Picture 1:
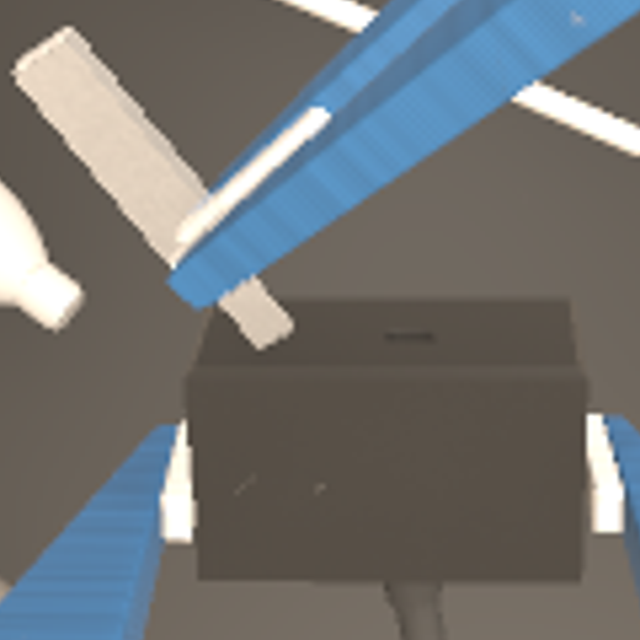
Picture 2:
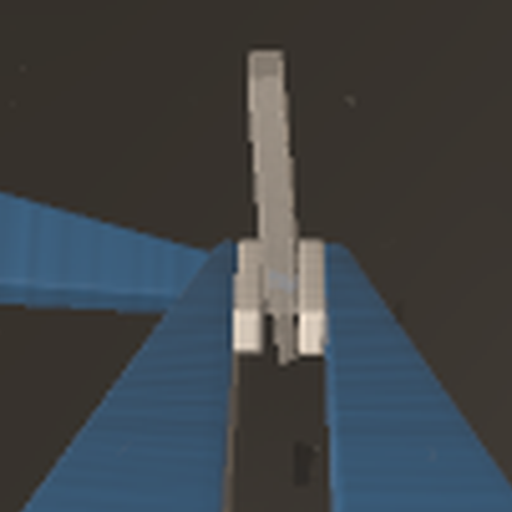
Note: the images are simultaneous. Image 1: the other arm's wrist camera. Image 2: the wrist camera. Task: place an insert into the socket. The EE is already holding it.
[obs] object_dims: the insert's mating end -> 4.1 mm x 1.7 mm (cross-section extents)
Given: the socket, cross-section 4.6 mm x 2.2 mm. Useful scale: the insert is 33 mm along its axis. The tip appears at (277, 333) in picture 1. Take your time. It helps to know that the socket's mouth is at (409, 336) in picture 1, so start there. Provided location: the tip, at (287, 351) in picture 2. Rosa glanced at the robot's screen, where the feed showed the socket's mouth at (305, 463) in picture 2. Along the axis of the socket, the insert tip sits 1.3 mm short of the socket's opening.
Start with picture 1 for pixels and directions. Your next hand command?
Swing the insert's rear end 33 degrees right and 9 degrees farther from the camera, pivoting on its tip. Shift the insert 11.6 mm right and 1.5 mm farther from the camera. Then slide it straight in.
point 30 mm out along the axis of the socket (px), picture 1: (403, 2)
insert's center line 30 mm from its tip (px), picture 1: (63, 76)
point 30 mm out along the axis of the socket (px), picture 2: (345, 358)
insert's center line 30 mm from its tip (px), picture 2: (266, 91)
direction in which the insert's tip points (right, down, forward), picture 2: [0.04, 0.88, 0.48]
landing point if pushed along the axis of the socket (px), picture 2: (286, 356)
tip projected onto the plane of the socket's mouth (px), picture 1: (278, 347)
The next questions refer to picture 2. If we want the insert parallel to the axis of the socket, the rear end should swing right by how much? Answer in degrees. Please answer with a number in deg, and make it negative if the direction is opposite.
18
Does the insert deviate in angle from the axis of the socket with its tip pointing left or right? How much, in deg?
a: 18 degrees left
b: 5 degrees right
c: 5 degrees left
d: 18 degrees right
d
